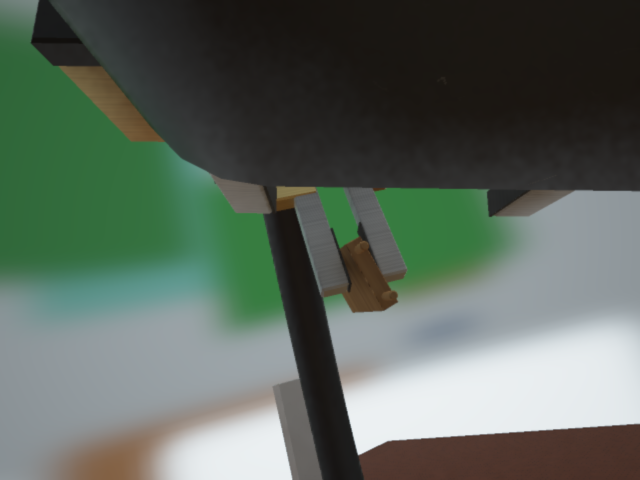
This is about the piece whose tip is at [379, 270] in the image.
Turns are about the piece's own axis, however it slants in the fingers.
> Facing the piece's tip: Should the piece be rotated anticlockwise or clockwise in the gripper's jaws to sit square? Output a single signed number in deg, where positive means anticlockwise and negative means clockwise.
-17
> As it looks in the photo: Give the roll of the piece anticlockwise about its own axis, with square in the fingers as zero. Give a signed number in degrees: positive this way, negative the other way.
17
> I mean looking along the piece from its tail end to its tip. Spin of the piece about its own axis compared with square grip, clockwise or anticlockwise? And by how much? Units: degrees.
clockwise, 17 degrees
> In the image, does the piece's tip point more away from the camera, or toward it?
toward
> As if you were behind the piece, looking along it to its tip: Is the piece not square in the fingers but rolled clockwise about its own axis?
yes
